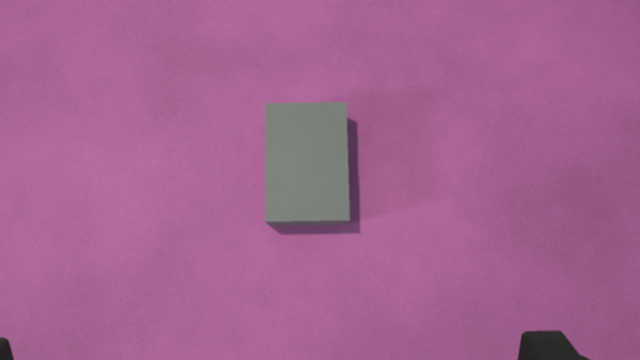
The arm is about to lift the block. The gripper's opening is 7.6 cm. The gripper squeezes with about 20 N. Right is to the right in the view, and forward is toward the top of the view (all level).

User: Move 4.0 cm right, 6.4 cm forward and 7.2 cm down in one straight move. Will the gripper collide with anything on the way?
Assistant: Yes.
